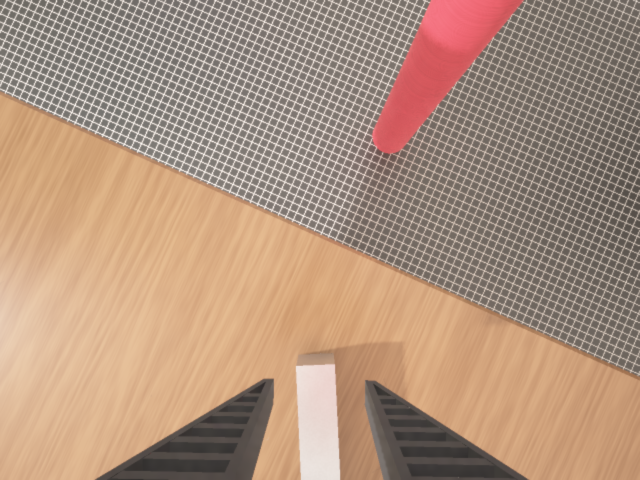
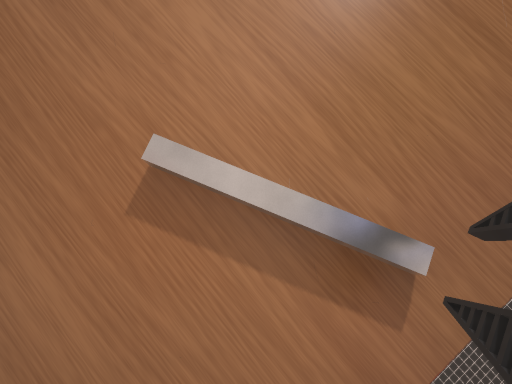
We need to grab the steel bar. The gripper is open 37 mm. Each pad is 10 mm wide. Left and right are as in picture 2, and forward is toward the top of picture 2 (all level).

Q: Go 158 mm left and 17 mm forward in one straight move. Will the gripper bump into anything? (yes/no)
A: no
